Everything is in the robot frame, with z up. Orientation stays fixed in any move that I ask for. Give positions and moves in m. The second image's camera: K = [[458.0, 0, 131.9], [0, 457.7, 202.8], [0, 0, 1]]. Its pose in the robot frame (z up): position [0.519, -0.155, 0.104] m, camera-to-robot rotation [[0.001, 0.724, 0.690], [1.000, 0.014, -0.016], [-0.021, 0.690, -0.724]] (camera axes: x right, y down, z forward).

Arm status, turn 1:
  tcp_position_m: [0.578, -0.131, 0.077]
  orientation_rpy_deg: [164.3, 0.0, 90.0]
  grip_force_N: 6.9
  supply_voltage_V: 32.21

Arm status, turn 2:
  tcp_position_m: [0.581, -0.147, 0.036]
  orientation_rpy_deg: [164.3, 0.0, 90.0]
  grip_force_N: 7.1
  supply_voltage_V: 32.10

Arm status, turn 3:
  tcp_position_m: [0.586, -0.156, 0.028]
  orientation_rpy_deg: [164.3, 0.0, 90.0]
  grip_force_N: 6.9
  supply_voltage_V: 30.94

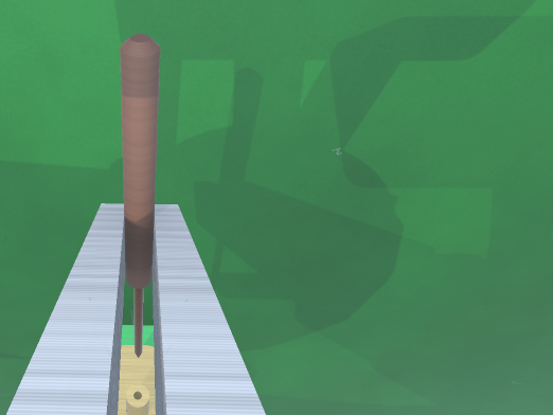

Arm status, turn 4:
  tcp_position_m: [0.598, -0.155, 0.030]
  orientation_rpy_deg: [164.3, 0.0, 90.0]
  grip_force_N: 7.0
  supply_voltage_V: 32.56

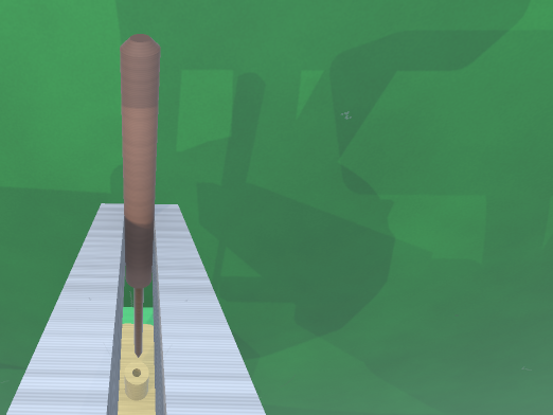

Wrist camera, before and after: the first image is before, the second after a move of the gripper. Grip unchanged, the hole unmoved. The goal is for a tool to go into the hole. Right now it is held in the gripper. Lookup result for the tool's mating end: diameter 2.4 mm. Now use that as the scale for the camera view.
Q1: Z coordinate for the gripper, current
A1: 0.030 m
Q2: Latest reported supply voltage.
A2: 32.56 V
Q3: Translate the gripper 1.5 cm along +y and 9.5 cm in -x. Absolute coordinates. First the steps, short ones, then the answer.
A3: Now at [0.598, -0.155, 0.030]
Move by [-0.095, 0.015, 0.000]
x: 0.598 - 0.095 = 0.503
y: -0.155 + 0.015 = -0.140
z: 0.030 + 0.000 = 0.030
Final answer: [0.503, -0.140, 0.030]
